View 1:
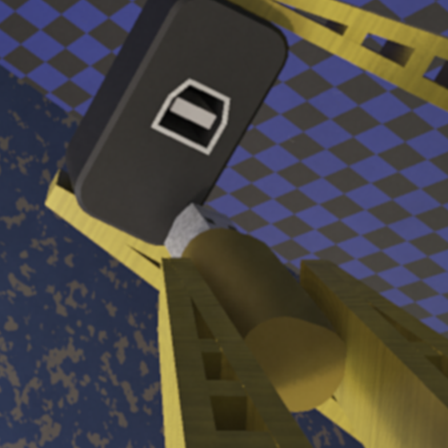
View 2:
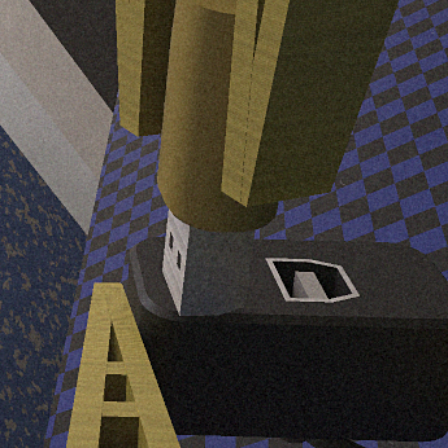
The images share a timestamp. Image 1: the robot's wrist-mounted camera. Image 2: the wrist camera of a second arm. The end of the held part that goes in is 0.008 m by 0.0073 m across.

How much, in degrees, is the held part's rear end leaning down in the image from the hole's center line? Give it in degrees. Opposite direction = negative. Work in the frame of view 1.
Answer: +2
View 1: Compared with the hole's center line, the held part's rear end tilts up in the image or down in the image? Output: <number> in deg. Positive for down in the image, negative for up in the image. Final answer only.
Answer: +2
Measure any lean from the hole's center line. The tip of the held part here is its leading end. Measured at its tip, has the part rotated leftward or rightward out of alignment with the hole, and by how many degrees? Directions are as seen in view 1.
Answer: Leftward, 4°
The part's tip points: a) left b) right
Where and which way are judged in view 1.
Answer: a
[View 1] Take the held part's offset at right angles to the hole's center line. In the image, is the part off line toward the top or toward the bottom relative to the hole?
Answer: Toward the bottom
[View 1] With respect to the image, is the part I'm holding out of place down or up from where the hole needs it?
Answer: down
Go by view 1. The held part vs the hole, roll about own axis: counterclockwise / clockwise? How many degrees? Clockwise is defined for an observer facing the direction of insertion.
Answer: counterclockwise, 5 degrees
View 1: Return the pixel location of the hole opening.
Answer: x=194, y=114
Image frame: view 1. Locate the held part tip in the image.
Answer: x=198, y=230
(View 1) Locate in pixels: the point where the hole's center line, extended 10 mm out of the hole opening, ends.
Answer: x=211, y=136
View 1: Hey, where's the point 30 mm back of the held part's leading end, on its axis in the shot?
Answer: x=274, y=340
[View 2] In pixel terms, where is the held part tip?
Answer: x=203, y=293
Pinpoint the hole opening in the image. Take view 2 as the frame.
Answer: x=312, y=280
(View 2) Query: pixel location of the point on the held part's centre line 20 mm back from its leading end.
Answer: x=223, y=131
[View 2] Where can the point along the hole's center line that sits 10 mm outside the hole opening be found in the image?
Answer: x=323, y=204
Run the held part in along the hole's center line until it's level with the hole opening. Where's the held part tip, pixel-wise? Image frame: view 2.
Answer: x=201, y=315
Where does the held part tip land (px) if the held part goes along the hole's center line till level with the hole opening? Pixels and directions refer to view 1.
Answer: x=194, y=222
